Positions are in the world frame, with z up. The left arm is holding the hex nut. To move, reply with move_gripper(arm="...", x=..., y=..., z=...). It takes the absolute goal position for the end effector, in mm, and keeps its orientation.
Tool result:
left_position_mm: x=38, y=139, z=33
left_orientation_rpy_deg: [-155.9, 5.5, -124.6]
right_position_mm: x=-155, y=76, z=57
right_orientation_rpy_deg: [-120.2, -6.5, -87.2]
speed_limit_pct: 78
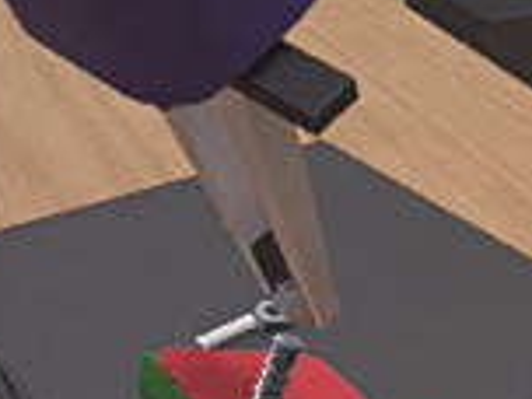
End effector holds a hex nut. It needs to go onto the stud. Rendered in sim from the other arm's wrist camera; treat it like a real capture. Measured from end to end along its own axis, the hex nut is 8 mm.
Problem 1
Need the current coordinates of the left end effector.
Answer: x=38, y=139, z=33
